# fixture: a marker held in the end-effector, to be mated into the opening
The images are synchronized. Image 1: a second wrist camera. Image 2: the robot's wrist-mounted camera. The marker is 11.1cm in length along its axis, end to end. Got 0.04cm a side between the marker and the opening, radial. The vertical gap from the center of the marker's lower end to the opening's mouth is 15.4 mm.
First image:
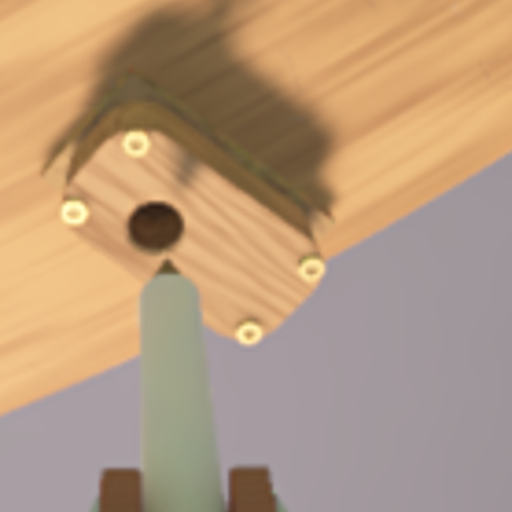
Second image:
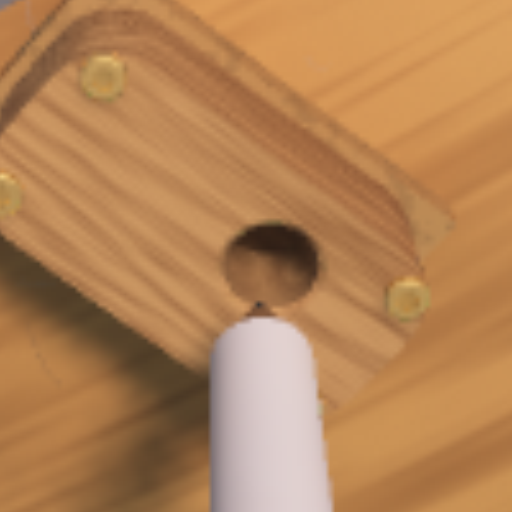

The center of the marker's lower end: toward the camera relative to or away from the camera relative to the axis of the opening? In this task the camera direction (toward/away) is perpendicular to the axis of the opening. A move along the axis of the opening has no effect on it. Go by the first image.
Away

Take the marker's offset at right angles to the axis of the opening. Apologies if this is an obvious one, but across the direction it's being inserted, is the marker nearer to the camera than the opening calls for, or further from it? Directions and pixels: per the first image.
further

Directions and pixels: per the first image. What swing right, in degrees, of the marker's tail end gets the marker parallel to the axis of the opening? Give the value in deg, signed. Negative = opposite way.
0

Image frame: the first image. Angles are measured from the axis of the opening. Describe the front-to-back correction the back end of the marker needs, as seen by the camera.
Leaning toward the camera

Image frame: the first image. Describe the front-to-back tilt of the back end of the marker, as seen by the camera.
Leaning away from the camera

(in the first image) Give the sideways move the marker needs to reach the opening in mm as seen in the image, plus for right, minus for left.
-2 mm

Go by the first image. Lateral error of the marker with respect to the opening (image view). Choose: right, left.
Right

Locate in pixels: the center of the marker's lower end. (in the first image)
(166, 260)

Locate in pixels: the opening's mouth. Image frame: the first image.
(155, 227)

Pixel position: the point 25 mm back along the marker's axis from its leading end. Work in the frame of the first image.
(170, 315)

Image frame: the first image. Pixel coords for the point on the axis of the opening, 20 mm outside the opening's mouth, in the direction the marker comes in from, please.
(157, 262)

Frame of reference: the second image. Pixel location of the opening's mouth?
(271, 269)

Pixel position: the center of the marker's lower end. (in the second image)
(258, 306)

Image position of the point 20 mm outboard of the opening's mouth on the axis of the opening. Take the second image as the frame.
(276, 331)

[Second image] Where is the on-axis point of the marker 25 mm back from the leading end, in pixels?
(263, 387)

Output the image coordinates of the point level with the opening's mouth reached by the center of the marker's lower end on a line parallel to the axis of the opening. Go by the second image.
(255, 259)

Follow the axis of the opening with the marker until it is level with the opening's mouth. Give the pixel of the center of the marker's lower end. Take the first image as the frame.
(165, 233)
